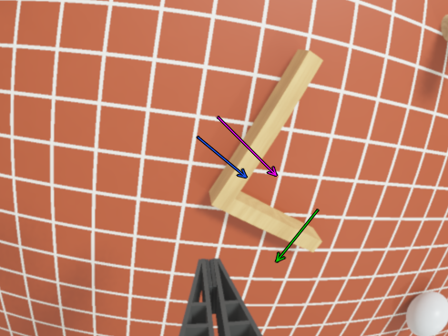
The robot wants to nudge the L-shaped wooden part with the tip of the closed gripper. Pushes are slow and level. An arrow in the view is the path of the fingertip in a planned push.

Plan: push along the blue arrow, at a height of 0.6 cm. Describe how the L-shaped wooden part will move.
It slides, and turns counterclockwise by about 15° (seen from above).
